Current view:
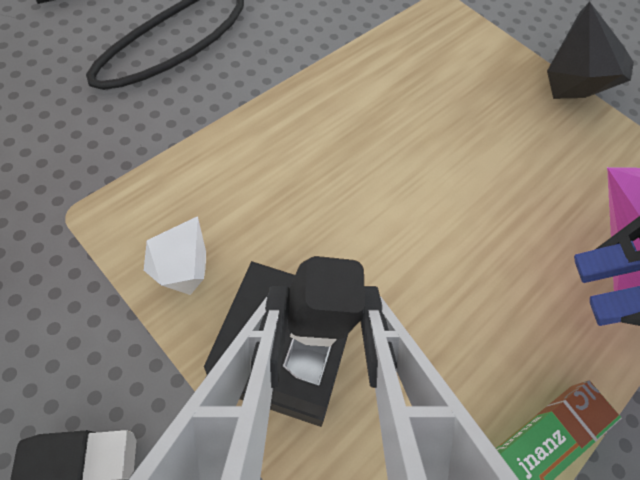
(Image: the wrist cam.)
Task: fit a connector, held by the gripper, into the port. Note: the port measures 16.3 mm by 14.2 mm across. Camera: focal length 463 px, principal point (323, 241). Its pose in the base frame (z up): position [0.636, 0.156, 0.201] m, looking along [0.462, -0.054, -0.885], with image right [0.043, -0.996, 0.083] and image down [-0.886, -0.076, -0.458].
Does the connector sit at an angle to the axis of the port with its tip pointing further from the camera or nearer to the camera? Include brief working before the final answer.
Tip at (310, 322)
30 mm back along its center line: (330, 291)
If it were straight, that would be at (319, 281)
The difference has a component of 6.6 px nearer to the camera
At about 3.17 px/mm, that's 6.6 / 3.17 = 2.1 mm
Its back end leans asin(2.1 / 30) = 4° that way, so its tip points further from the camera
Final answer: further
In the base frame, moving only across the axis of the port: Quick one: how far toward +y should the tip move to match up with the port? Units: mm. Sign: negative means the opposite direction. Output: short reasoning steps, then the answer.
Move to the right ≈ 1.6 mm, along [-0.17, -0.99, -0.01]
Move further from the camera ≈ -1.8 mm, along [0.98, -0.17, -0.09]
y: 1.6 × -0.99 + -1.8 × -0.17 = -1.3 mm
Final answer: -1.3
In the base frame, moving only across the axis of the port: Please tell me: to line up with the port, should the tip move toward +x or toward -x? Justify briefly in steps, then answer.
Move to the right ≈ 1.6 mm, along [-0.17, -0.99, -0.01]
Move further from the camera ≈ -1.8 mm, along [0.98, -0.17, -0.09]
x: 1.6 × -0.17 + -1.8 × 0.98 = -2.0 mm
Final answer: -x
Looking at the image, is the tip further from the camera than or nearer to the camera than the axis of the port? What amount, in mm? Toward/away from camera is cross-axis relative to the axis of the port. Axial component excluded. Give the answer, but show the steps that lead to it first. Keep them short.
Tip at (310, 322), port at (306, 357)
Gap along the axis ≈ 30.6 mm
Pushed straight in, it lands at (303, 352)
Its miss has a component of 4.5 px further from the camera
Scale that way ≈ 2.49 px/mm
Offset = 4.5 / 2.49 = 1.8 mm
Final answer: further, 1.8 mm
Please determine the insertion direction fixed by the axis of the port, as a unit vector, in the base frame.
[-0.09, 0.02, -1.00]
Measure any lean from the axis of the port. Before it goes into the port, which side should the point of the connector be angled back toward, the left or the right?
It should be angled back toward the right.
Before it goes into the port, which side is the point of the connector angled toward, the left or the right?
It's angled toward the left.
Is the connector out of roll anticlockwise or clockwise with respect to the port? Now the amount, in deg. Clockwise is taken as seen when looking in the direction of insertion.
anticlockwise, 17°
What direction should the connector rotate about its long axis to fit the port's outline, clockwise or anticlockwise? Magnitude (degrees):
clockwise, 17°
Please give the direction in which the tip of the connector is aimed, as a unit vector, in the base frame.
[0.00, 0.13, -0.99]
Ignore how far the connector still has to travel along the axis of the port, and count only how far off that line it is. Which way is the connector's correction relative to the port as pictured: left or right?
Right
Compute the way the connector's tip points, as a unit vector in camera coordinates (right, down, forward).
[-0.21, 0.44, 0.87]
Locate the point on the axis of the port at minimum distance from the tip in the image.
(314, 328)
